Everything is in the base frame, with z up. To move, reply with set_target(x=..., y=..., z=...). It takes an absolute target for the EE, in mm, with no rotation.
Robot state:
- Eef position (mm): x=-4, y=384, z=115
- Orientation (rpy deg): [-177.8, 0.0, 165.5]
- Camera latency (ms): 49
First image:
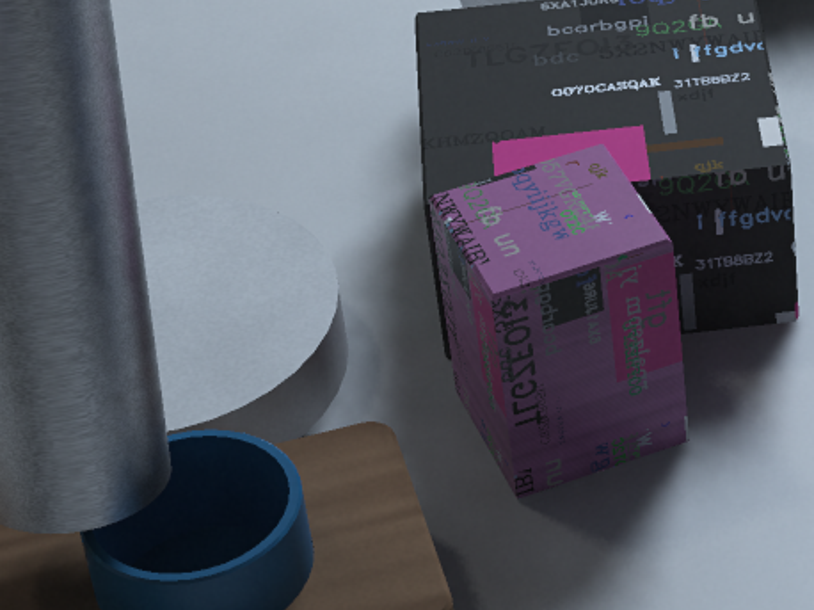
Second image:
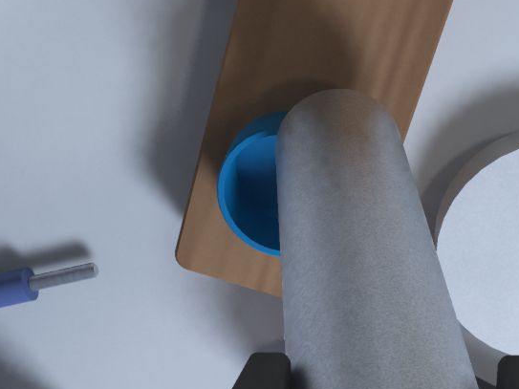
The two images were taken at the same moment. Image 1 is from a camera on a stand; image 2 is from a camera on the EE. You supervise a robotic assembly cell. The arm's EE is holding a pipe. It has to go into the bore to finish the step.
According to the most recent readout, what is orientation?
[-177.8, 0.0, 165.5]
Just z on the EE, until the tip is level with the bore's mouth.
set_target(x=-4, y=384, z=113)
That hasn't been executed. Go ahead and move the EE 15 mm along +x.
set_target(x=11, y=384, z=115)
